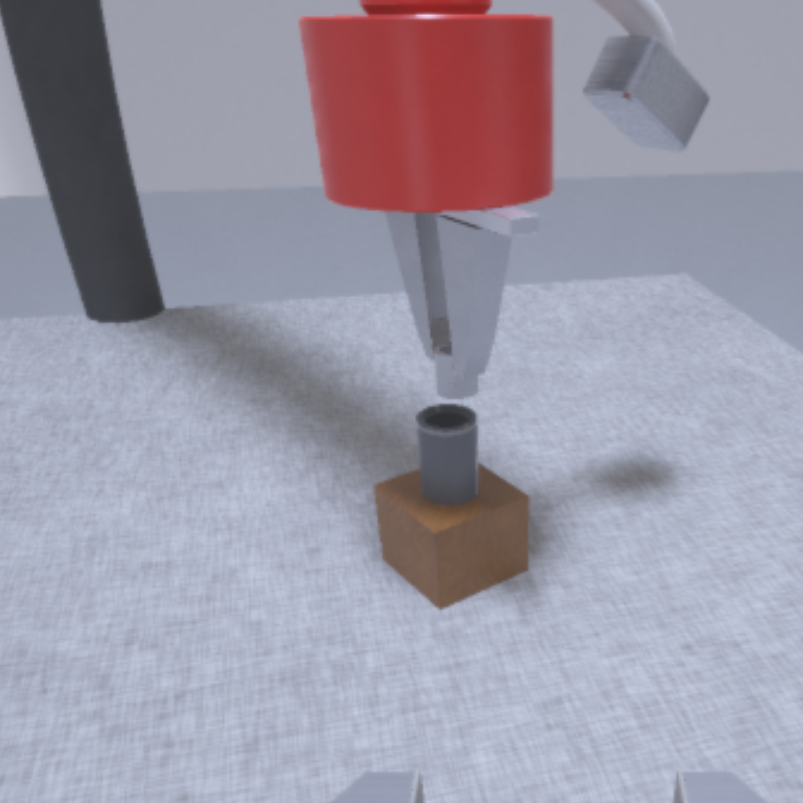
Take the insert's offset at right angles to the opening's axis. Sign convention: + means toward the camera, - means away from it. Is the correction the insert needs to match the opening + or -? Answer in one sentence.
The correction is +.
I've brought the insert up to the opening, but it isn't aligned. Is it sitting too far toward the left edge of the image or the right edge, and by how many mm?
The right edge, 5 mm
